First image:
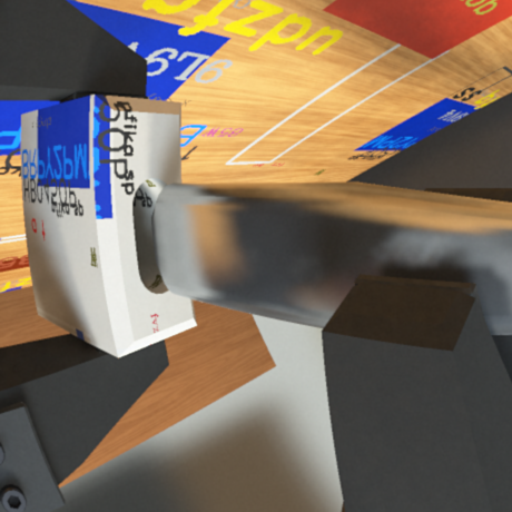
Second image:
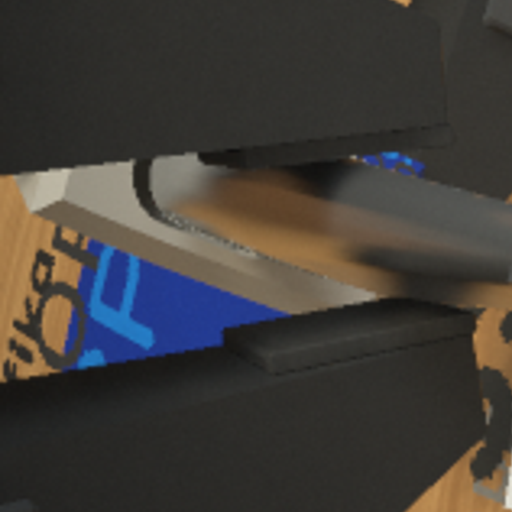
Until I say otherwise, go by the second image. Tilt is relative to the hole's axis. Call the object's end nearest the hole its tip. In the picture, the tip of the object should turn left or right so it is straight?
right

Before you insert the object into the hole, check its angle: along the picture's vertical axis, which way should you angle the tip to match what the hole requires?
Up

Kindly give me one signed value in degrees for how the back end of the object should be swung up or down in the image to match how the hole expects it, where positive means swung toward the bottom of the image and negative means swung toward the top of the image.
+3.2°

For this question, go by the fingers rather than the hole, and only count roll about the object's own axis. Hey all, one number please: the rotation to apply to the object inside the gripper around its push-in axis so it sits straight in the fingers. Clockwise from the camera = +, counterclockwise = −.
-25.4°

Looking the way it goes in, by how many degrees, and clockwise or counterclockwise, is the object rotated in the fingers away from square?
It's rotated 25.4° clockwise away from square.

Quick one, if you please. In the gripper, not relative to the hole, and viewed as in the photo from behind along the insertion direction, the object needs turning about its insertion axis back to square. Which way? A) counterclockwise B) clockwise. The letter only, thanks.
A
